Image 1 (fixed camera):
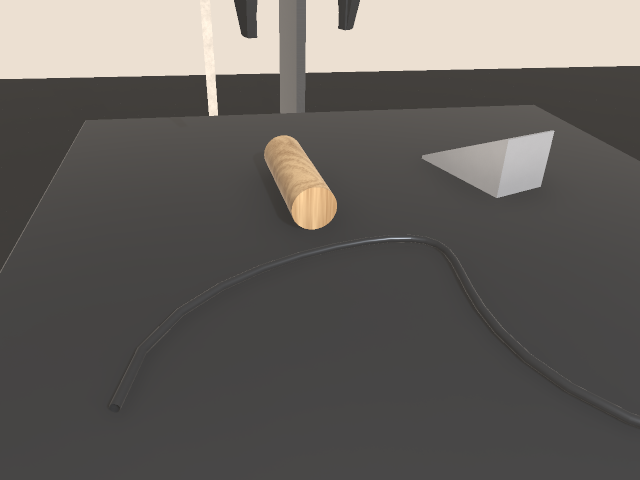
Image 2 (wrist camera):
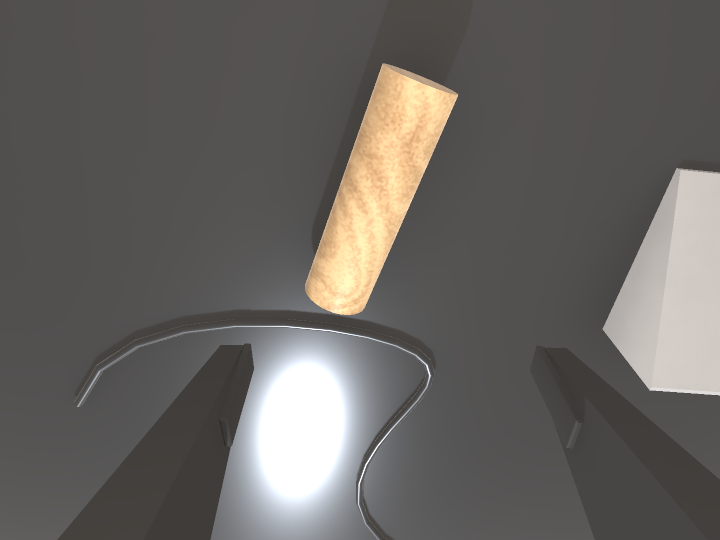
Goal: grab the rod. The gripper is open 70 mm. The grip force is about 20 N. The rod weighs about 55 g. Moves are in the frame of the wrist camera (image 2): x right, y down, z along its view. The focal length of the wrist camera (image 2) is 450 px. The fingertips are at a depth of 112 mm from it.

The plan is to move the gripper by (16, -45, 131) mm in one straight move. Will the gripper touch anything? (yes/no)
yes

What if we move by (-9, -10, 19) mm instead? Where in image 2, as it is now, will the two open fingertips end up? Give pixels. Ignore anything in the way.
(237, 307) and (477, 309)

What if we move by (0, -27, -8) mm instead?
(244, 244) and (546, 247)

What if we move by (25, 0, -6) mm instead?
(352, 360) and (646, 362)

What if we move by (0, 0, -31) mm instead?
(211, 388) and (597, 391)
